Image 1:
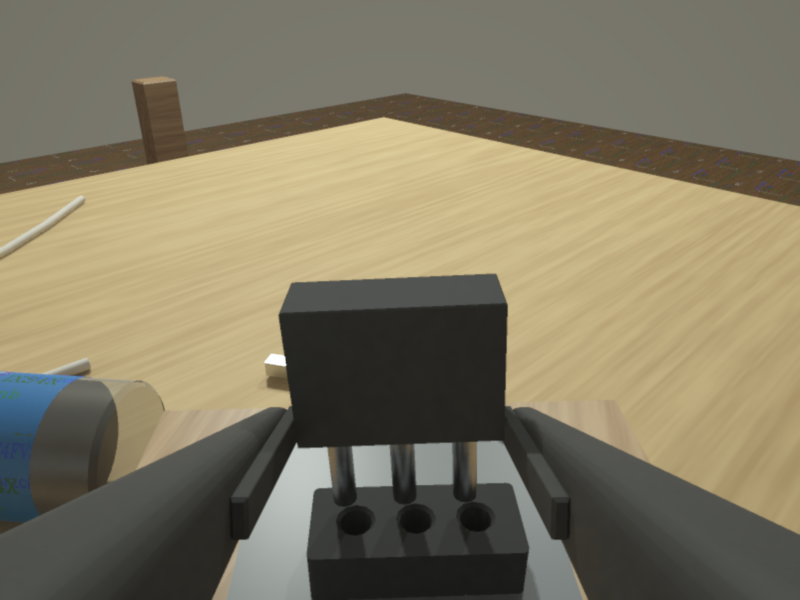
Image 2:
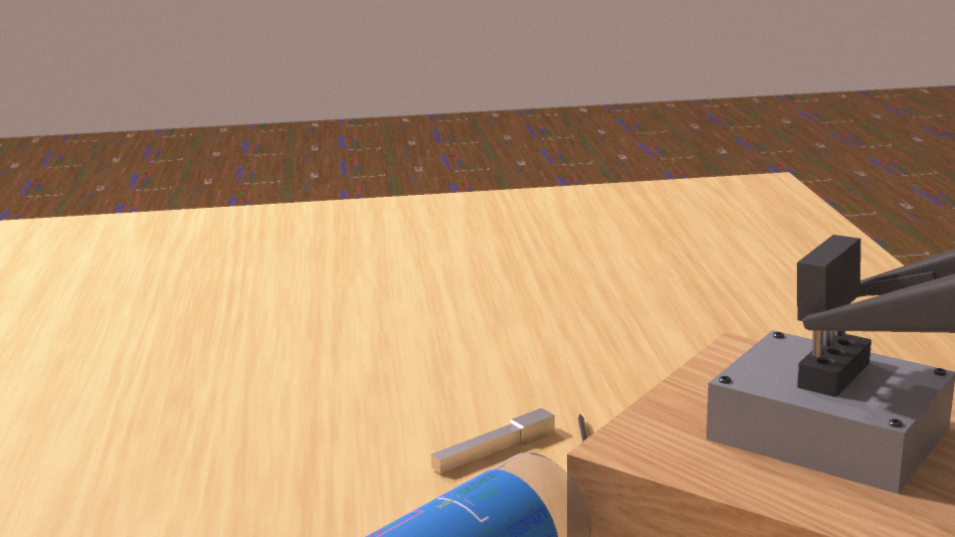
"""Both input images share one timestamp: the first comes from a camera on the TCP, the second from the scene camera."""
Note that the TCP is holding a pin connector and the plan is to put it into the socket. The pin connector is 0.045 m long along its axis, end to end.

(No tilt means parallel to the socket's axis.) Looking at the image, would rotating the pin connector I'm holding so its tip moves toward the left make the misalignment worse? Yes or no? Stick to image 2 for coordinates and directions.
No
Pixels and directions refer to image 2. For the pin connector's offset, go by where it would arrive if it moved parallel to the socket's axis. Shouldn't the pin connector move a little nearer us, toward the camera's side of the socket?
No
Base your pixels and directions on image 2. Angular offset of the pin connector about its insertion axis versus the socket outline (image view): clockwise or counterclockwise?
clockwise
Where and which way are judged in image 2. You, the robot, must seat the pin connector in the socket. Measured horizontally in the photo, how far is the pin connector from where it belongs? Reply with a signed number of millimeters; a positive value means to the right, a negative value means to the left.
-3.0 mm
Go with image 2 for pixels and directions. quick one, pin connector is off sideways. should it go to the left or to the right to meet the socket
to the right
